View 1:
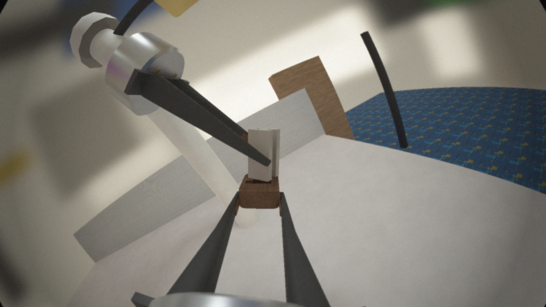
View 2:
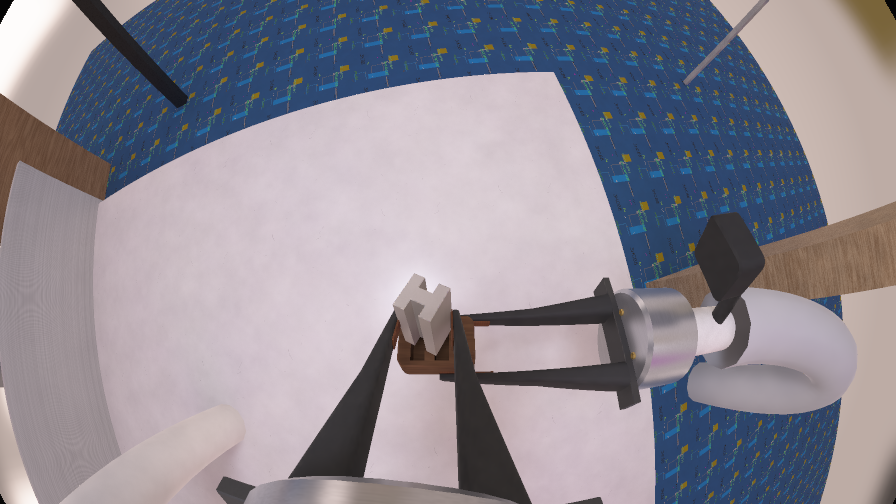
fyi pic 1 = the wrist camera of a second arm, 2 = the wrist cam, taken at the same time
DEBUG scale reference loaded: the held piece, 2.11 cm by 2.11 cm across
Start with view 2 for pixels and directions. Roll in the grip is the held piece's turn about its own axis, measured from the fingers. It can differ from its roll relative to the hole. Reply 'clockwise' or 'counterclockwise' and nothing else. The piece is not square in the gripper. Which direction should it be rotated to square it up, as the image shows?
counterclockwise

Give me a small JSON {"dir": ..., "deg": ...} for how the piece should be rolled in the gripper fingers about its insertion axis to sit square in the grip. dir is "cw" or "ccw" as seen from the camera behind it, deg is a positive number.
{"dir": "ccw", "deg": 27}

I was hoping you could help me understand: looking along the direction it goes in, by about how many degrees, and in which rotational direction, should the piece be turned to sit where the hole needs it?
27° counterclockwise

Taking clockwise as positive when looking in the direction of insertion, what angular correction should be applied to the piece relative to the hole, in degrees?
-27°

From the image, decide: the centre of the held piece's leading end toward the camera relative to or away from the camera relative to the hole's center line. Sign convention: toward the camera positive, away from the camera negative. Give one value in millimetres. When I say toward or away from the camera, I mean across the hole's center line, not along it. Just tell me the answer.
-4.4

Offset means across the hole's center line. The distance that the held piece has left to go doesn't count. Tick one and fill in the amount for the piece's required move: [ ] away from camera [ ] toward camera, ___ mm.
Toward camera, 4.4 mm

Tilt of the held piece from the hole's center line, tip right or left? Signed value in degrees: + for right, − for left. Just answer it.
-1
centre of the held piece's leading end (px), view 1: (263, 176)
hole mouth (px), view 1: (258, 179)
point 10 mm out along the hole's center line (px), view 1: (258, 169)
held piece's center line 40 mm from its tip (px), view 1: (264, 134)
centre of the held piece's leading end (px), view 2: (429, 334)
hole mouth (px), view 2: (429, 342)
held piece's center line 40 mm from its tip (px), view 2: (422, 300)
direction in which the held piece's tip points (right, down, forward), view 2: [0.03, 0.62, 0.78]
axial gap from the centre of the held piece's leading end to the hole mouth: 2.6 mm
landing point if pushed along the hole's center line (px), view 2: (429, 336)
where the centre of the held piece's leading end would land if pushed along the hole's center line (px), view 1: (263, 179)

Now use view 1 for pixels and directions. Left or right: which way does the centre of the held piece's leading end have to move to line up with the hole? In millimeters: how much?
left, 4.5 mm

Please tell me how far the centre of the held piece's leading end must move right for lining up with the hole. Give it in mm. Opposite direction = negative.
-4.5
